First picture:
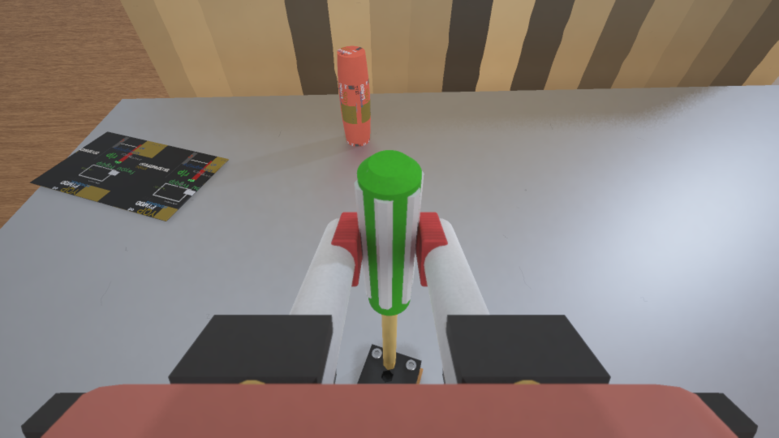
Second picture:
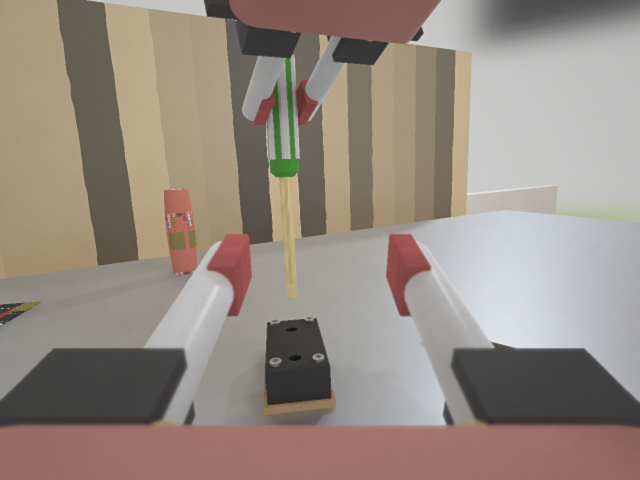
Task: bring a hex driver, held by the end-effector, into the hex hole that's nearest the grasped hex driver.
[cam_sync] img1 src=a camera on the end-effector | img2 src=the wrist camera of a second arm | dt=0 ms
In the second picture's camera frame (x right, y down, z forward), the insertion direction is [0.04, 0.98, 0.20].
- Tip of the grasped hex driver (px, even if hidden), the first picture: (389, 364)
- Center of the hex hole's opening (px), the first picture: (387, 375)
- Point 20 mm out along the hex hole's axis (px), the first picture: (387, 364)
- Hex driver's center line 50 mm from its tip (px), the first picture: (389, 325)
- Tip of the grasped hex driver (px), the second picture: (292, 297)
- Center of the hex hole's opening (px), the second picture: (291, 329)
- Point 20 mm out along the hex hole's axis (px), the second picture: (289, 298)
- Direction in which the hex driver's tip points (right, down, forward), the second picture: [0.04, 0.98, 0.20]
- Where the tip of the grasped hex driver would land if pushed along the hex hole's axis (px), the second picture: (293, 328)
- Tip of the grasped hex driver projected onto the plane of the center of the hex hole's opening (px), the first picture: (389, 375)
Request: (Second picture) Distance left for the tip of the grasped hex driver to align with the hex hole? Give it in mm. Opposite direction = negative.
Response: 1
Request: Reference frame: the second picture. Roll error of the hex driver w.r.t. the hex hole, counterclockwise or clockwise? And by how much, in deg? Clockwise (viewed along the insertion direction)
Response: 0°
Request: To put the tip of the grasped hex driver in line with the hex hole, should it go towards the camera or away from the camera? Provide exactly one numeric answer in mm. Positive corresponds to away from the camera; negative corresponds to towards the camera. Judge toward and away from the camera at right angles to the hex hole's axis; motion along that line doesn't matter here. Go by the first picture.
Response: 0
